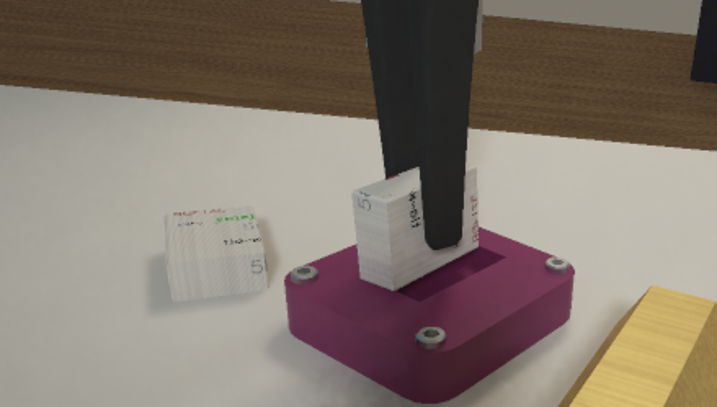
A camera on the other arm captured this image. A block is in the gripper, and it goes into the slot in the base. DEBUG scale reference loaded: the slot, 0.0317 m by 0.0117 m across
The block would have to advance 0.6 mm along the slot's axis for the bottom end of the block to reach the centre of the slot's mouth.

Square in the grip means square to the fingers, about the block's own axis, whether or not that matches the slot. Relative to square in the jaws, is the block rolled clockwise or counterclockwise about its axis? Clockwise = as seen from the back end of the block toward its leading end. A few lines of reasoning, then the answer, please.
Across its leading end, its midline runs from (408, 258) to (437, 268)
Square in the fingers, that would run from (413, 256) to (432, 270)
So it's rolled about 19° counterclockwise
=> counterclockwise

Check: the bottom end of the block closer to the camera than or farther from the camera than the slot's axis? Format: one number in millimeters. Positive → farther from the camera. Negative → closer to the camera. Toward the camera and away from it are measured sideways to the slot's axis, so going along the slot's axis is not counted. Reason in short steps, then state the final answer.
Leading end at (422, 263), slot at (448, 270)
Gap along the axis ≈ 0.6 mm
Pushed straight in, it lands at (422, 265)
Its miss has a component of 4.9 px farther from the camera
Scale that way ≈ 1.87 px/mm
Offset = 4.9 / 1.87 = 2.6 mm
=> 2.6

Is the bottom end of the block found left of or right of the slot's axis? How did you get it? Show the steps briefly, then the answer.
Leading end at (422, 263), slot at (448, 270)
Gap along the axis ≈ 0.6 mm
Pushed straight in, it lands at (422, 265)
Its miss has a component of 25.6 px left
Scale that way ≈ 4.09 px/mm
Offset = 25.6 / 4.09 = 6.3 mm
=> left

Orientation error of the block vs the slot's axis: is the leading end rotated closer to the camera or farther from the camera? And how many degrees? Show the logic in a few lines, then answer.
Leading end at (422, 263)
20 mm back along its center line: (417, 187)
If it were straight, that would be at (422, 188)
The difference has a component of 1.1 px farther from the camera
At about 1.58 px/mm, that's 1.1 / 1.58 = 0.7 mm
Its back end leans asin(0.7 / 20) = 2° that way, so its leading end points closer to the camera
=> closer, 2°
